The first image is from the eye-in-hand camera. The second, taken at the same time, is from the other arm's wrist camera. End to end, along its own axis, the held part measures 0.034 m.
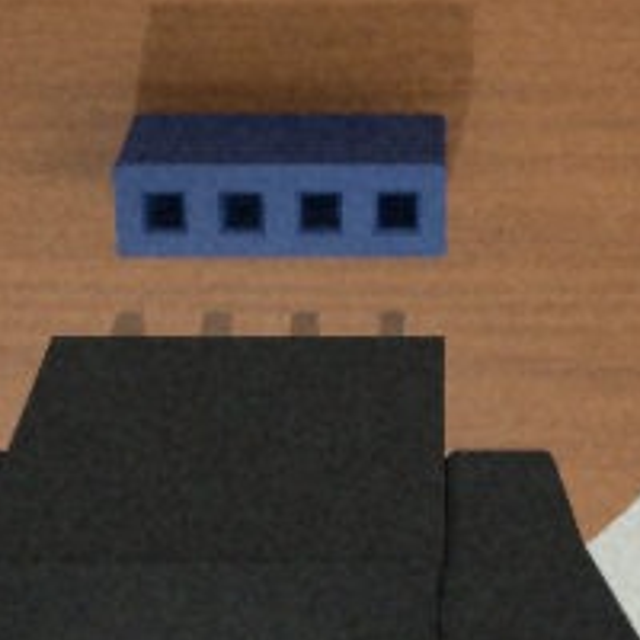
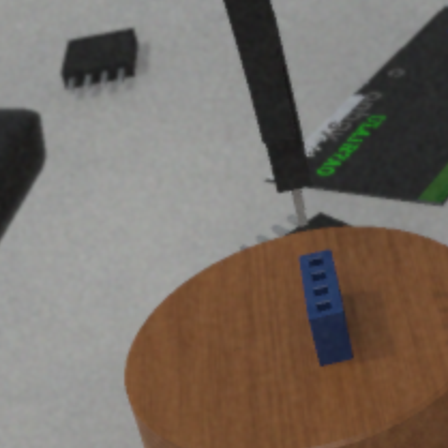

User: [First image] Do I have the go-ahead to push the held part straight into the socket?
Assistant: Yes. It's lined up and straight, so slide it straight in.

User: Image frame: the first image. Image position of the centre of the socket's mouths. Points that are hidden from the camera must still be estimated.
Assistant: (280, 212)

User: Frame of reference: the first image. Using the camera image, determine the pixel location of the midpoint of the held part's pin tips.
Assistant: (262, 323)

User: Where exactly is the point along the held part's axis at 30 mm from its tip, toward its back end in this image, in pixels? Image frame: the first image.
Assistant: (215, 573)

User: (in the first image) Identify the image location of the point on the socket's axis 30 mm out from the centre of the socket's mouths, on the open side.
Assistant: (243, 404)

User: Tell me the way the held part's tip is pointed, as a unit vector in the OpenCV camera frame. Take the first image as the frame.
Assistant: [0.00, -0.43, 0.90]

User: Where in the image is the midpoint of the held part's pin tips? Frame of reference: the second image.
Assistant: (299, 202)

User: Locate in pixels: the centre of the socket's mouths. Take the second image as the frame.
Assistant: (320, 283)

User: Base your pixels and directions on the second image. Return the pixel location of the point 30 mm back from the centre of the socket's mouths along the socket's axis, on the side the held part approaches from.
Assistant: (287, 146)

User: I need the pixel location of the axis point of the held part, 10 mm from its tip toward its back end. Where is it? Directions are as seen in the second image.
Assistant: (288, 155)

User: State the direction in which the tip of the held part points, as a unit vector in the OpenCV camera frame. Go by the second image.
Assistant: [0.14, 0.87, 0.47]

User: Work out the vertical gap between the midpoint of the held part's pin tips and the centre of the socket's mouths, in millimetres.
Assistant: 18.3 mm

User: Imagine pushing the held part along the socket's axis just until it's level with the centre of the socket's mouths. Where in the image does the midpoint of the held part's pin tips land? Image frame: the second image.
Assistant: (319, 283)

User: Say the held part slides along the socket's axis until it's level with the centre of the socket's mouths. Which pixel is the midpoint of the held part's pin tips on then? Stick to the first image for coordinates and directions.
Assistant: (282, 215)

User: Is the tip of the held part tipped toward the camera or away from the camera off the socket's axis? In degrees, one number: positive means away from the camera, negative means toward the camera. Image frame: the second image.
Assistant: 0
